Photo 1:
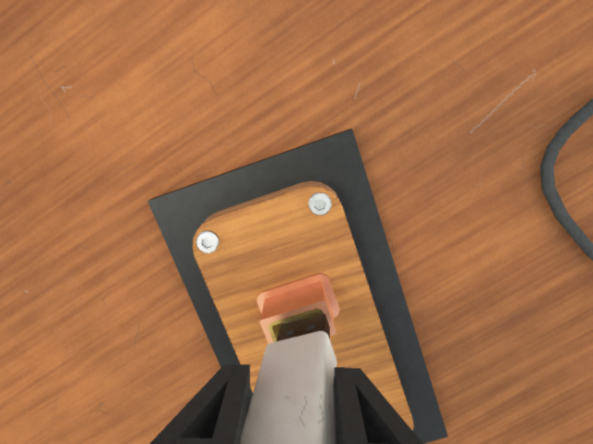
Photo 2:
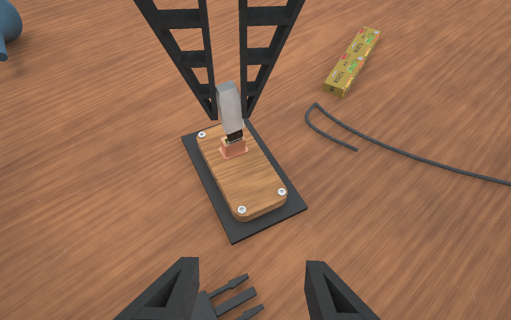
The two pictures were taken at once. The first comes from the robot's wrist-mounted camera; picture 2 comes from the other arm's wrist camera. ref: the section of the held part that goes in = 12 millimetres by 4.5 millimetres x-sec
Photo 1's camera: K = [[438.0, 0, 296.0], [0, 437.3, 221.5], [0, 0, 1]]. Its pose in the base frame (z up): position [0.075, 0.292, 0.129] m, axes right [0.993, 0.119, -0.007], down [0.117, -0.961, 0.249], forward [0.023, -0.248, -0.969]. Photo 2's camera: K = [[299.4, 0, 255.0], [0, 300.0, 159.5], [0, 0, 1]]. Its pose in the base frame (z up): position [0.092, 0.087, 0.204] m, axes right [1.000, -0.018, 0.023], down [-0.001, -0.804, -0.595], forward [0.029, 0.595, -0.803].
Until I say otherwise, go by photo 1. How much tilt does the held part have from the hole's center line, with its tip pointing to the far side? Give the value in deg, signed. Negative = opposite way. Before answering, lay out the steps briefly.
Tip at [305, 326]
30 mm back along its center line: [293, 408]
If it were straight, that would be at [306, 403]
The difference has a component of 5.3 px to the far side
At about 4.61 px/mm, that's 5.3 / 4.61 = 1.1 mm
Its tail end leans asin(1.1 / 30) = 2° that way, so its tip points to the near side
Answer: -2
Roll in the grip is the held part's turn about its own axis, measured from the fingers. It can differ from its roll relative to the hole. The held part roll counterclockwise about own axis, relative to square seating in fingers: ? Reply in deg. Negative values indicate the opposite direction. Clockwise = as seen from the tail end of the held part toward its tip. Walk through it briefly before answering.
Across its tip, its midline runs from [282, 331] to [327, 320]
Square in the fingers, that would run from [281, 324] to [328, 327]
So it's rolled about 20° counterclockwise
Answer: 20
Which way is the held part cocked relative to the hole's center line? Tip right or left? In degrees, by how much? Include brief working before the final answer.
Tip at [305, 326]
30 mm back along its center line: [293, 408]
If it were straight, that would be at [306, 403]
The difference has a component of 13.5 px left
At about 5.34 px/mm, that's 13.5 / 5.34 = 2.5 mm
Its tail end leans asin(2.5 / 30) = 5° that way, so its tip points right
Answer: 5° right
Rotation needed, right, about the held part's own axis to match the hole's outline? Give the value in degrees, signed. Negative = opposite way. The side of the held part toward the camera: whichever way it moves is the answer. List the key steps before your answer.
Across its tip, its midline runs from [282, 331] to [327, 320]
Matched to the hole, that would run from [282, 332] to [327, 320]
So it's rolled about 1° right
Answer: -1
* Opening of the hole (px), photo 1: [298, 327]
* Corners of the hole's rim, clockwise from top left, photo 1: [271, 326], [318, 311], [324, 328], [278, 343]
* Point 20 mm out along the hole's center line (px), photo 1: [297, 373]
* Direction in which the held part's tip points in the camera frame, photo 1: [0.09, -0.29, 0.95]
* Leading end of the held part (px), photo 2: [235, 137]
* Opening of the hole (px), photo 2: [233, 139]
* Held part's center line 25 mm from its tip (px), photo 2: [231, 115]
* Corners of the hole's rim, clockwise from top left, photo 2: [224, 139], [239, 134], [241, 138], [226, 144]
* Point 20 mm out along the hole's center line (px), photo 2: [232, 120]
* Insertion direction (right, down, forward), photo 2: [-0.02, 0.60, 0.80]
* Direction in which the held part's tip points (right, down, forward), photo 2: [0.05, 0.55, 0.83]
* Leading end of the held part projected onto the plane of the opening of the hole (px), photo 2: [235, 138]
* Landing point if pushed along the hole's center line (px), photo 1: [305, 324]
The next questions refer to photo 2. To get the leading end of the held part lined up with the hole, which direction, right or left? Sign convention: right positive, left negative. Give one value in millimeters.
-1.7
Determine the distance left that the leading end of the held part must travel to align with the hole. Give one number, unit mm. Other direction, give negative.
1.7
